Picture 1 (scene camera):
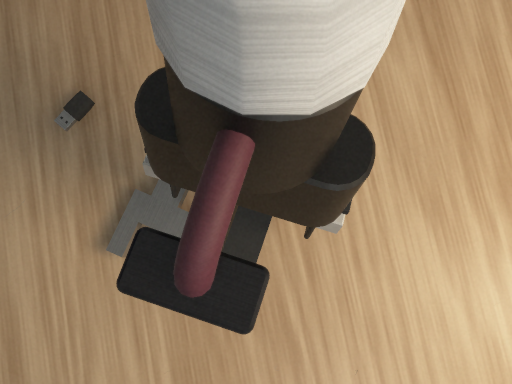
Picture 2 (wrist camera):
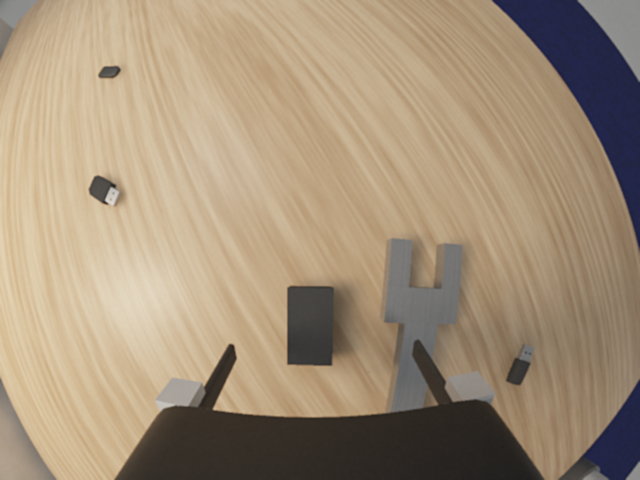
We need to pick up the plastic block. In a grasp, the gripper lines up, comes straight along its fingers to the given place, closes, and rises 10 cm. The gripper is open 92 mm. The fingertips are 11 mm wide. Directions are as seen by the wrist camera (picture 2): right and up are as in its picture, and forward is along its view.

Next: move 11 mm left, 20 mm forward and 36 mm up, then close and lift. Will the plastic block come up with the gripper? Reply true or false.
false

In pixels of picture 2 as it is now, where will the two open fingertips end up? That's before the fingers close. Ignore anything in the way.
[224, 279] and [385, 276]

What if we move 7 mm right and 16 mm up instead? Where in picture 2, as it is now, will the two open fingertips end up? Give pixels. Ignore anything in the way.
[247, 324] and [427, 318]

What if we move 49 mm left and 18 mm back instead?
[141, 352] and [318, 368]
